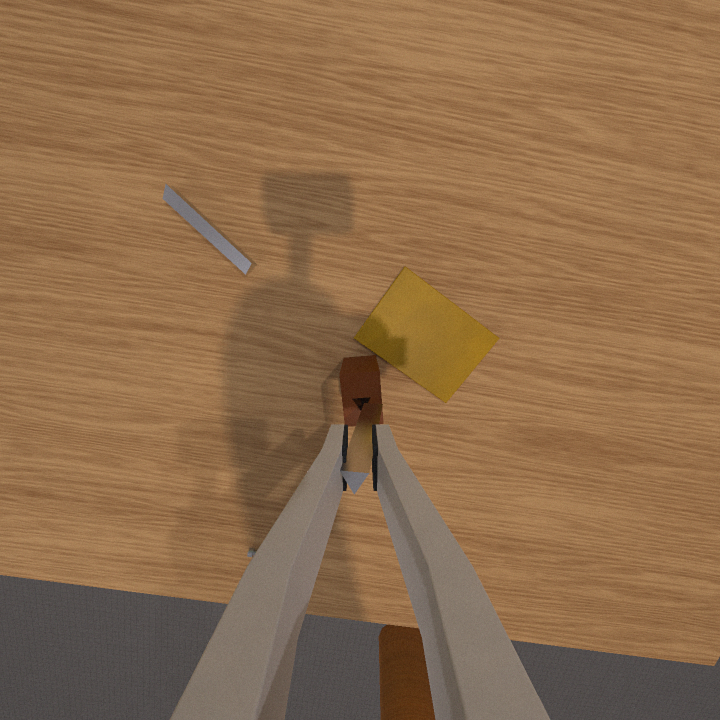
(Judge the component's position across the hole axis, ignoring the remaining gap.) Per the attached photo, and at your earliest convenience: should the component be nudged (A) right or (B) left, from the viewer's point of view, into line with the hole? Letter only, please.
B
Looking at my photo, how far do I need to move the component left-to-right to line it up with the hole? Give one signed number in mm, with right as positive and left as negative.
-7.9 mm
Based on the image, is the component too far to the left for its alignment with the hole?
No
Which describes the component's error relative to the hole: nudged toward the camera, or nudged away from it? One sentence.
It's nudged away from the camera.
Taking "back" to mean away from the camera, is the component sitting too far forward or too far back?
too far back
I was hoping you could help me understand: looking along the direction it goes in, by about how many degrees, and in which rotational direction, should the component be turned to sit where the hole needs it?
5° counterclockwise
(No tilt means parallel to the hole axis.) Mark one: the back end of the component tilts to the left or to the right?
left
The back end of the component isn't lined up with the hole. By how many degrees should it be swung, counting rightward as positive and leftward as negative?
+8°
